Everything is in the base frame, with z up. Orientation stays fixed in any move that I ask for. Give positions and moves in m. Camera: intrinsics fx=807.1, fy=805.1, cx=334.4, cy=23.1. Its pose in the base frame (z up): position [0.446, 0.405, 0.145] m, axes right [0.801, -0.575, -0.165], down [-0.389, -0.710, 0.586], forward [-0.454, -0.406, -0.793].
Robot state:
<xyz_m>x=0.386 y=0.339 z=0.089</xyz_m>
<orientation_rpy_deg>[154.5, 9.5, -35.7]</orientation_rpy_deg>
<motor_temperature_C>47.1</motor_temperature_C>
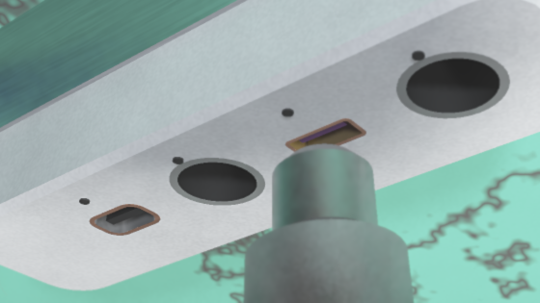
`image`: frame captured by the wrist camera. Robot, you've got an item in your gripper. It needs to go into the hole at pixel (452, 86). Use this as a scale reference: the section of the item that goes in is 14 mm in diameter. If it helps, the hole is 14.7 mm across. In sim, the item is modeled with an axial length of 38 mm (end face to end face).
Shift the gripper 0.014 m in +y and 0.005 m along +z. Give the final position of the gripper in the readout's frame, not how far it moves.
x=0.386 y=0.353 z=0.094
